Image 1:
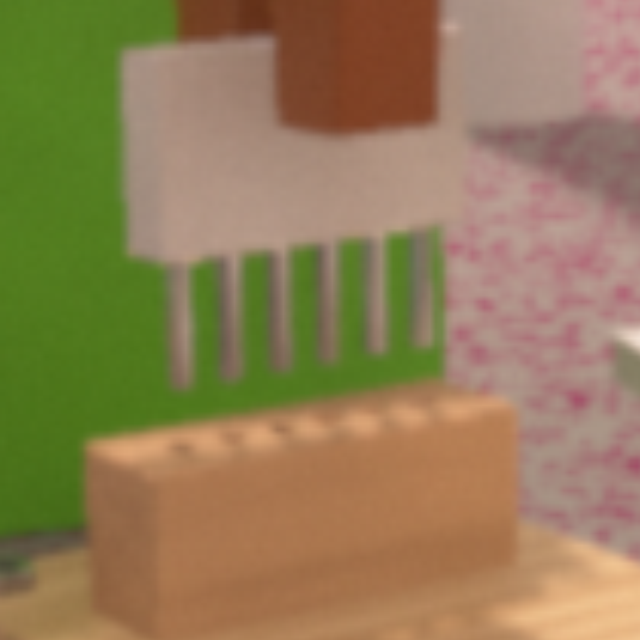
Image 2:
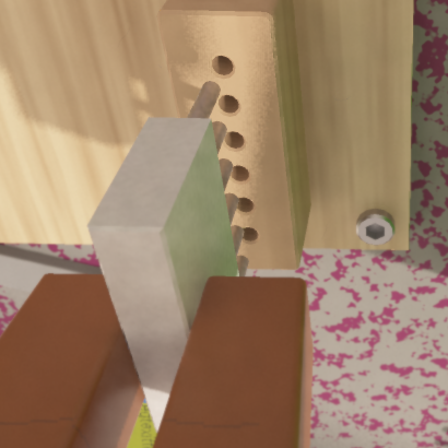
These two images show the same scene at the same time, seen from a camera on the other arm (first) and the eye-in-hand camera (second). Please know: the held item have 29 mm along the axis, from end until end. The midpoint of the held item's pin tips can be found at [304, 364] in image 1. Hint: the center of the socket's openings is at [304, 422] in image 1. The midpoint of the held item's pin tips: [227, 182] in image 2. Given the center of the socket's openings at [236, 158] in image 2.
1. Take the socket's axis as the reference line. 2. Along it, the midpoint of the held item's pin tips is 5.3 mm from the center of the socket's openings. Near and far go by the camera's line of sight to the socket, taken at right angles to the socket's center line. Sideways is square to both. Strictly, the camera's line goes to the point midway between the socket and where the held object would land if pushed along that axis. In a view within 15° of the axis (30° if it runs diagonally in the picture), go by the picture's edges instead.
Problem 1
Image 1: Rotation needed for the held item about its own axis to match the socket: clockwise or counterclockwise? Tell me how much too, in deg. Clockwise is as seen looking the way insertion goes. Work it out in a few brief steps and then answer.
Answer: Across its leading end, its midline runs from [174, 387] to [427, 343]
Matched to the socket, that would run from [174, 387] to [427, 343]
So it's rolled about 0°
So: 0 degrees

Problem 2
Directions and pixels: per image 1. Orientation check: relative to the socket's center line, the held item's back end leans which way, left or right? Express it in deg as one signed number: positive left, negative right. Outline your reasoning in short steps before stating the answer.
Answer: Leading end at [304, 364]
20 mm back along its center line: [299, 142]
If it were straight, that would be at [298, 142]
The difference has a component of 0.8 px right
At about 11.42 px/mm, that's 0.8 / 11.42 = 0.1 mm
Its back end leans asin(0.1 / 20) = 0° that way
So: 0

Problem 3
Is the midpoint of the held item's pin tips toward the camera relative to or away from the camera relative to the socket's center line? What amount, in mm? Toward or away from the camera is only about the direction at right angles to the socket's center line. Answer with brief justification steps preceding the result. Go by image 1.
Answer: Image 1: leading end at [304, 364], socket at [304, 422]
Image 2: leading end at [227, 182], socket at [236, 158]
Let g be the gap along the axis, d the offset away from image 1's camera, and s the offset to the right in image 1
s ≈ 0.1 mm
In image 1 it looks 5.2 mm out along the axis: 0.97 g + 0.25 d = 5.2
In image 2 it looks 0.0 mm across the axis (right is positive): 0.99 d - 0.16 s = 0.0
Solving: g = 5.4 mm, d = 0.0 mm
So: 0.0 mm
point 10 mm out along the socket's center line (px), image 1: [301, 313]
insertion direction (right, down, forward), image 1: [0.03, 0.98, 0.20]
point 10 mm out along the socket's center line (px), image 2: [220, 204]
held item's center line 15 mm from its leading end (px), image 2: [199, 262]
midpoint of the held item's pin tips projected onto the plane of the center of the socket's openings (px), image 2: [236, 159]
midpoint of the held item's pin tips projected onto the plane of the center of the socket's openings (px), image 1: [306, 422]

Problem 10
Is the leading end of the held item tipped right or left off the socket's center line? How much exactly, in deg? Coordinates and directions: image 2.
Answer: 0 degrees
